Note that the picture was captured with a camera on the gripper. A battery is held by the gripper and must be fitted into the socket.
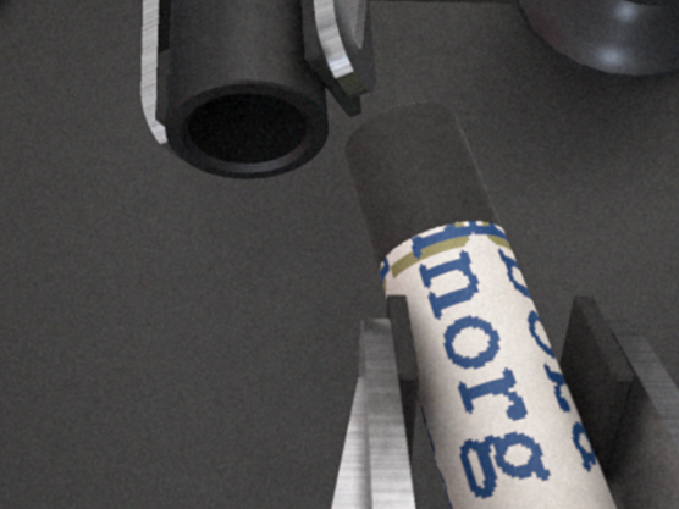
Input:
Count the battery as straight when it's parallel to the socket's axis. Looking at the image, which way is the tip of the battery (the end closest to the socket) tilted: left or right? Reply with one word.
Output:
left

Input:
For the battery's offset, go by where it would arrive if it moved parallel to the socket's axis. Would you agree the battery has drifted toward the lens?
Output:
Yes

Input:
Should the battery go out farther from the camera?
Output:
Yes

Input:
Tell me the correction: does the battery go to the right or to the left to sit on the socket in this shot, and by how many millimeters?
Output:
To the left, 24.3 millimeters

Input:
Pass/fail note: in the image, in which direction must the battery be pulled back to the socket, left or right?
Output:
Left

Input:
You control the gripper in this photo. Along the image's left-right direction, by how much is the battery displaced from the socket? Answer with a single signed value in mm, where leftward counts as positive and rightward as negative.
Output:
-24.3 mm
